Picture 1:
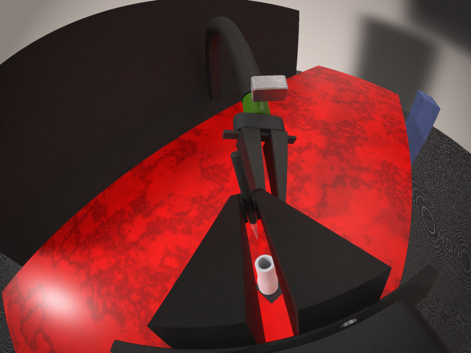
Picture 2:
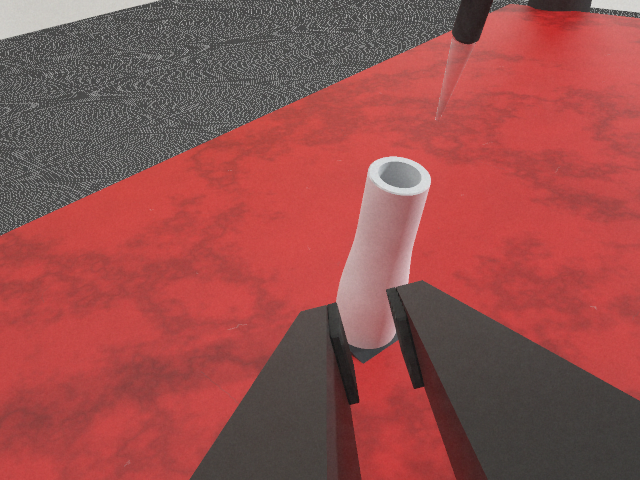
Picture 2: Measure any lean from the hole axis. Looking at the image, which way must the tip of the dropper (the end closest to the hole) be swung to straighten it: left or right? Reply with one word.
right
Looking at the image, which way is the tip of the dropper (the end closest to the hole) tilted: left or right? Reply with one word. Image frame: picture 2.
left
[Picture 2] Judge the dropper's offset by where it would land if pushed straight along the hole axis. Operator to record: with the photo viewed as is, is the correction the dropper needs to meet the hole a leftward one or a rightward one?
Leftward
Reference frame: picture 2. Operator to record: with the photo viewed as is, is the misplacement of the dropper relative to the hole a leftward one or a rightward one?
Rightward
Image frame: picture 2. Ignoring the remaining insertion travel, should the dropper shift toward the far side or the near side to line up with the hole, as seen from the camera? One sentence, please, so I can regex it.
It should shift toward the far side.
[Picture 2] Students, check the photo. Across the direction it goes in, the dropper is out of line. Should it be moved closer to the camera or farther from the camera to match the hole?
Farther
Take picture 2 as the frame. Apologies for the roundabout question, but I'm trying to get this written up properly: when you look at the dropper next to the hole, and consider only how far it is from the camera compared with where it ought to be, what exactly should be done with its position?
Move it farther from the camera
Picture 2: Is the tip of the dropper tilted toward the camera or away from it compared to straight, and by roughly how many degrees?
Away from the camera, 3°
